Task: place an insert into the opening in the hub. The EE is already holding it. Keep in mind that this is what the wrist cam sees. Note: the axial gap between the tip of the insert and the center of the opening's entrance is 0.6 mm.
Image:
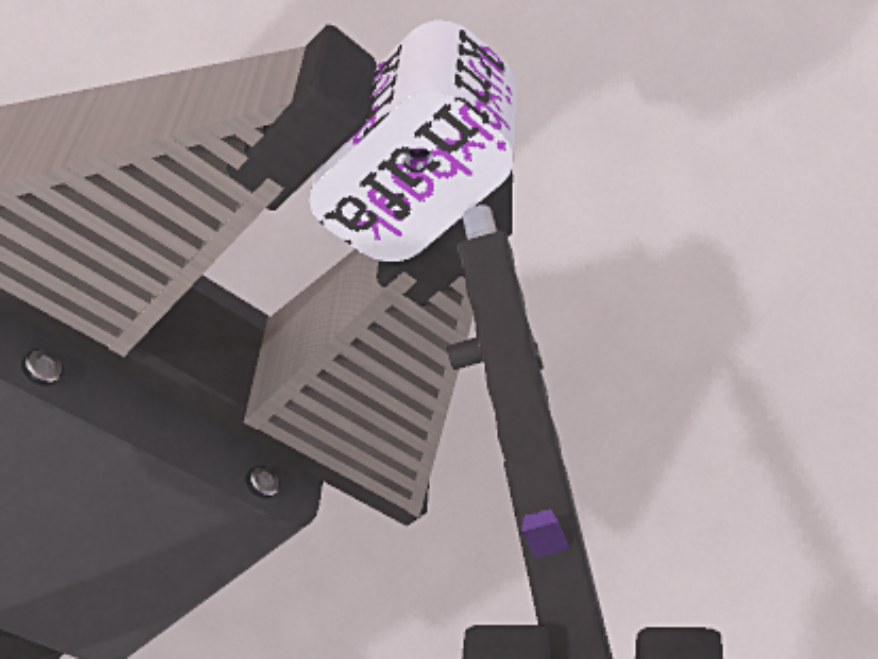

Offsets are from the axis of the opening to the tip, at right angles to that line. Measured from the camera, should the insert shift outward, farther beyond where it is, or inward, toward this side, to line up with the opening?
Inward
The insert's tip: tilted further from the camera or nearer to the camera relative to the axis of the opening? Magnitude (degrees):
8° nearer
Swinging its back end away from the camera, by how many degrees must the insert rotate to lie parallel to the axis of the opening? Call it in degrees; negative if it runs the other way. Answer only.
-8
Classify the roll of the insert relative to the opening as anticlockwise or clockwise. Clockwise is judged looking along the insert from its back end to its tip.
Clockwise
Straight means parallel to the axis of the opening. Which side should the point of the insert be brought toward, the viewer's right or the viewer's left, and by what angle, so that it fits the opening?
The viewer's right, 13°
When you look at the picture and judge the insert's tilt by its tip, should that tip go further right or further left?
The tip should go further right.
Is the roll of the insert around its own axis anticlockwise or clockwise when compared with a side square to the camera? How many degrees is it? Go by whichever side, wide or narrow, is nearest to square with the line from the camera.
5° anticlockwise
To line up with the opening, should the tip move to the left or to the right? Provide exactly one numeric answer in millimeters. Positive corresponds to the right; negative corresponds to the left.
-7.5
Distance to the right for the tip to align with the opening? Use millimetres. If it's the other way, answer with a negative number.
-7.5
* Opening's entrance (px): [418, 161]
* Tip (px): [476, 213]
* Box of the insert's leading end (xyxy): [462, 204, 491, 222]
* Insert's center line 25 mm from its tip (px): [514, 376]
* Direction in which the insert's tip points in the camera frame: [-0.23, -0.81, 0.53]
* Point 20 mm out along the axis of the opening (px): [404, 271]
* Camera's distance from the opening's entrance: 14.3 cm
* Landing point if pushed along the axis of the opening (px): [477, 210]
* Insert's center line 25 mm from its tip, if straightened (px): [467, 356]
